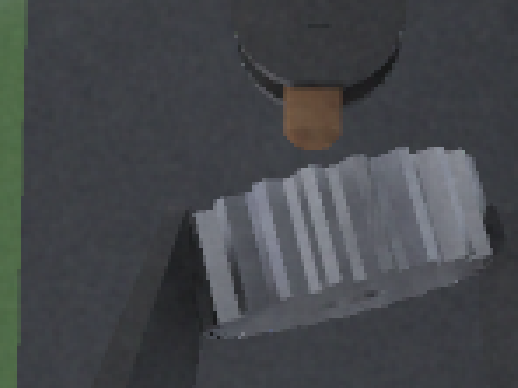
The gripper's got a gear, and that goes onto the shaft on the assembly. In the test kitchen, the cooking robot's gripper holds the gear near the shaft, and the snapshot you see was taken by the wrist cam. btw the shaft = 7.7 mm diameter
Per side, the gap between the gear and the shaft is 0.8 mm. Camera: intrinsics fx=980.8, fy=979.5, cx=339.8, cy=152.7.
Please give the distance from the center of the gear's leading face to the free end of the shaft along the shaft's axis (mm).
7.4 mm

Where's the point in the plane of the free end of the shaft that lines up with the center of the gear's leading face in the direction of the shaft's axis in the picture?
[327, 146]

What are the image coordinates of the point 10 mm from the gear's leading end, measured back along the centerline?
[346, 271]

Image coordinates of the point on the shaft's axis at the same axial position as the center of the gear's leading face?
[313, 199]

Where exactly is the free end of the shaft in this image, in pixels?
[313, 145]

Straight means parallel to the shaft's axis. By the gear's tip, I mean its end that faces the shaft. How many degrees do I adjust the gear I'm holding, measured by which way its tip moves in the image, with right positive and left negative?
14°

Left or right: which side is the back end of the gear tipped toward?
Right

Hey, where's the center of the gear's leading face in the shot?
[327, 199]

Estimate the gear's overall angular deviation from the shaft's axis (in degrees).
14 degrees
